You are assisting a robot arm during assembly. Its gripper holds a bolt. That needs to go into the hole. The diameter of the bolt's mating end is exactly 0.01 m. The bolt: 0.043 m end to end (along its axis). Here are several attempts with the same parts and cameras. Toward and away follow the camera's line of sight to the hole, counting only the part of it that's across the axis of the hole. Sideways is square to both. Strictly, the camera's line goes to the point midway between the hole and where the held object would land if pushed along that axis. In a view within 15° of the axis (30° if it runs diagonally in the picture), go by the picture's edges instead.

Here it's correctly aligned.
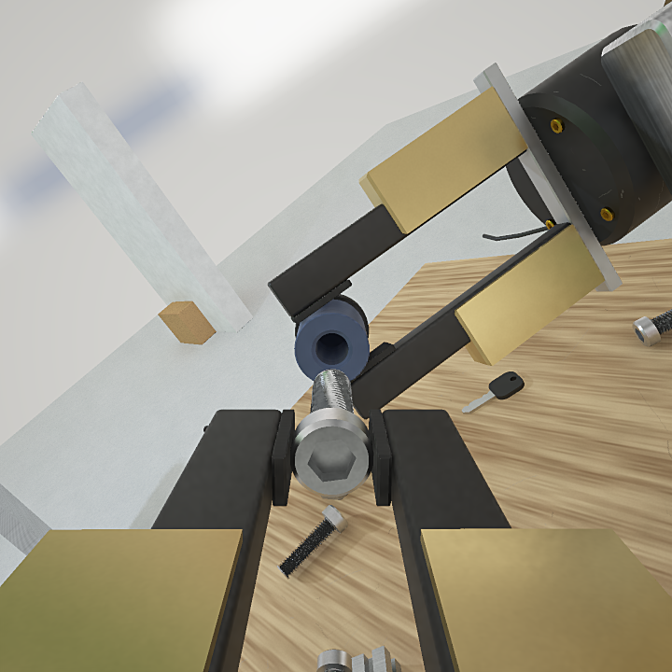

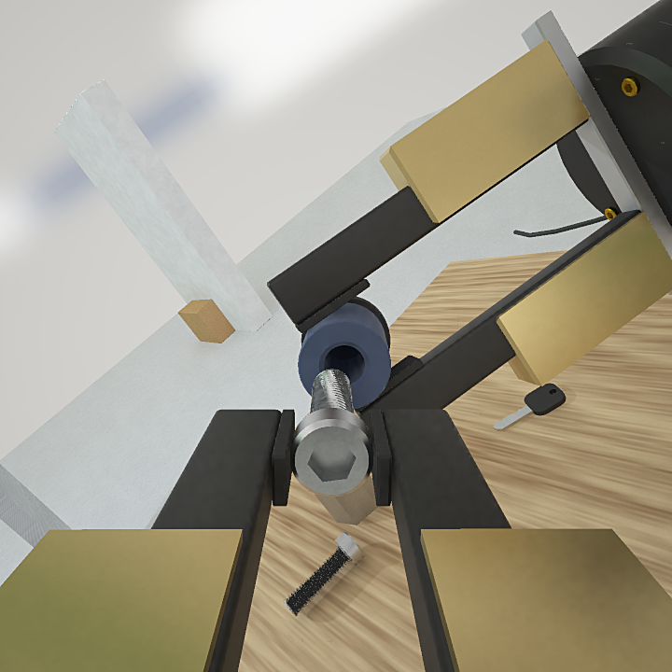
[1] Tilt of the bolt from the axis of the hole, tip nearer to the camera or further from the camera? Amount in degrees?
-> 0°

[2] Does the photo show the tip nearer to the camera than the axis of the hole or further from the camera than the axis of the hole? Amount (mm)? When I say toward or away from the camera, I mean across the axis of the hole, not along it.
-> Further, 5.0 mm

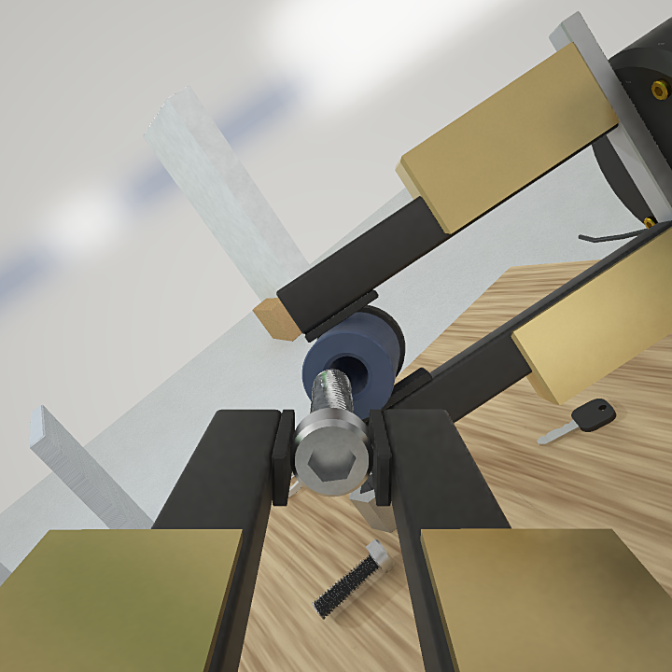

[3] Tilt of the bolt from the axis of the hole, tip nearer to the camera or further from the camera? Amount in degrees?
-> Further, 4°

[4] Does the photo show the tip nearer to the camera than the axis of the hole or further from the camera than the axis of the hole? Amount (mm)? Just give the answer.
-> Further, 3.4 mm

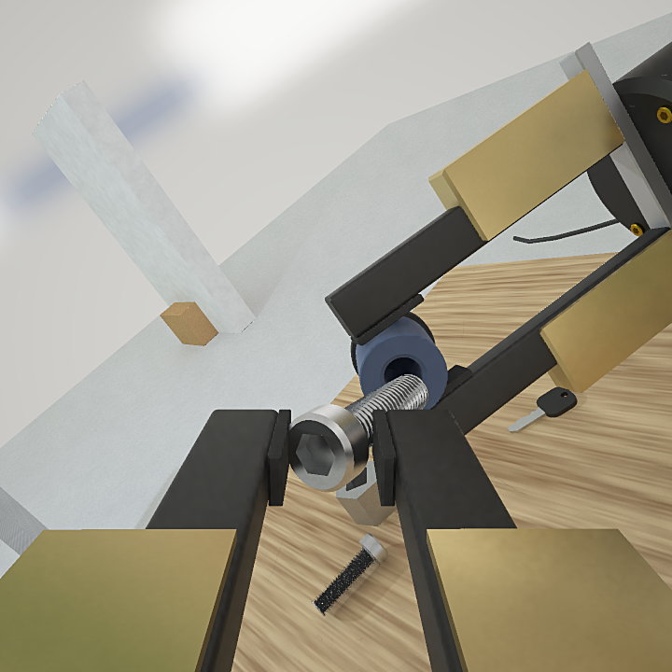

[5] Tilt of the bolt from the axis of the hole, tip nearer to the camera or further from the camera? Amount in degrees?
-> Further, 14°

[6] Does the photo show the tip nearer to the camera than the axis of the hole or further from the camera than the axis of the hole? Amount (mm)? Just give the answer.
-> Nearer, 0.2 mm

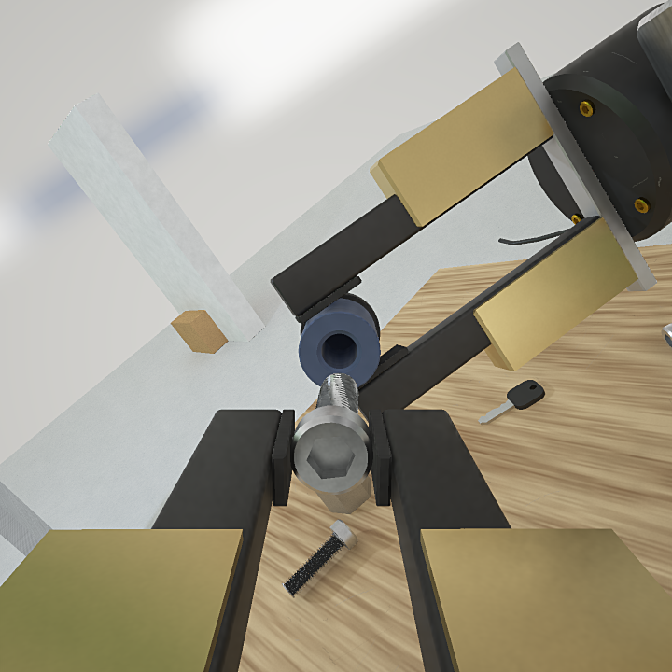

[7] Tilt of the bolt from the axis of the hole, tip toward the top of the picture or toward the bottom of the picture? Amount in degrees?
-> Down, 1°

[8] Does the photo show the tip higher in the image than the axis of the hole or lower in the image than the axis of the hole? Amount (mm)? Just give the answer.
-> Lower, 4.7 mm

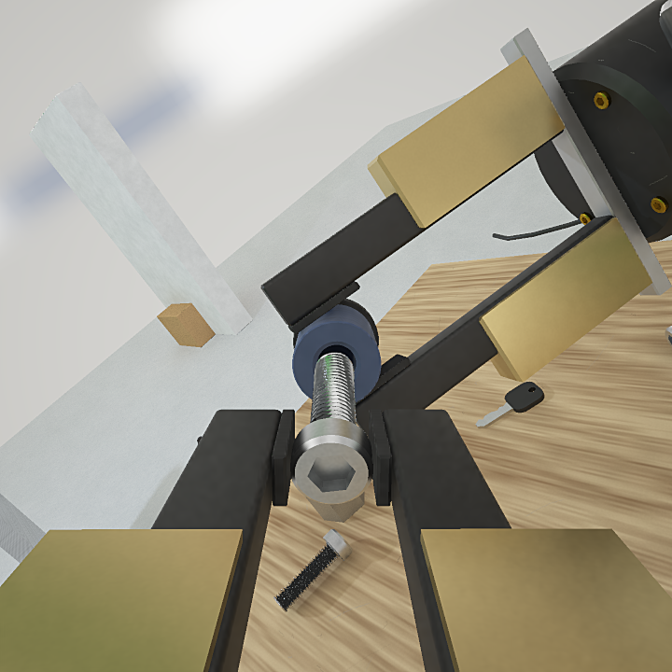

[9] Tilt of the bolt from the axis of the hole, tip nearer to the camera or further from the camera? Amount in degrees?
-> Nearer, 10°

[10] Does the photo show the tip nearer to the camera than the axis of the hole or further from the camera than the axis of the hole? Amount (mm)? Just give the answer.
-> Nearer, 1.7 mm

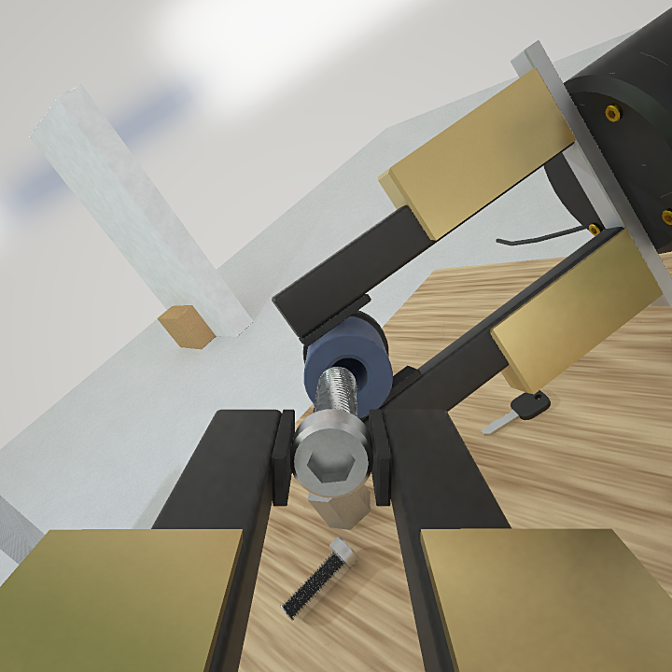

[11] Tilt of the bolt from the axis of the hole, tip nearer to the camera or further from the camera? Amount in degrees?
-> Nearer, 2°

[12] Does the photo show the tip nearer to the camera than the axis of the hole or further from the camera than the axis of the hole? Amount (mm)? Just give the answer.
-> Nearer, 1.0 mm

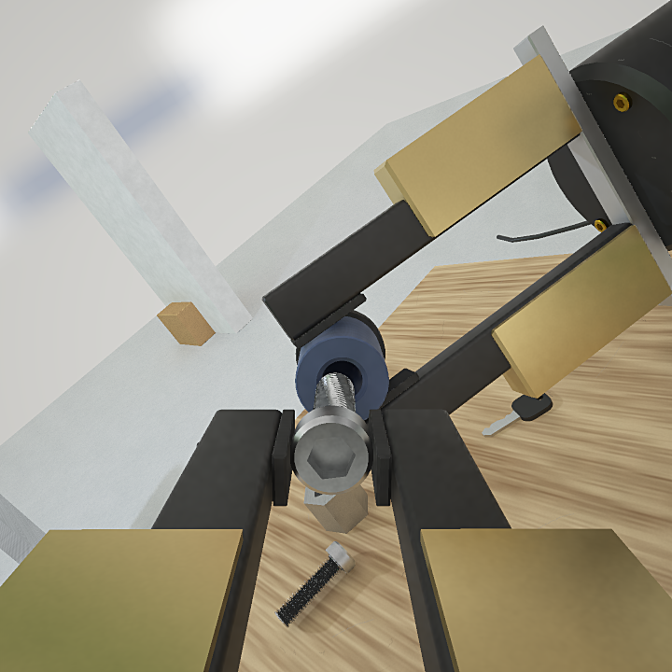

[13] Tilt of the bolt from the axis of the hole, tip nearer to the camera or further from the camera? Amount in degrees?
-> Further, 2°

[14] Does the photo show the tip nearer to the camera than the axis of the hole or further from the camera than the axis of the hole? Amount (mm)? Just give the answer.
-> Further, 2.1 mm
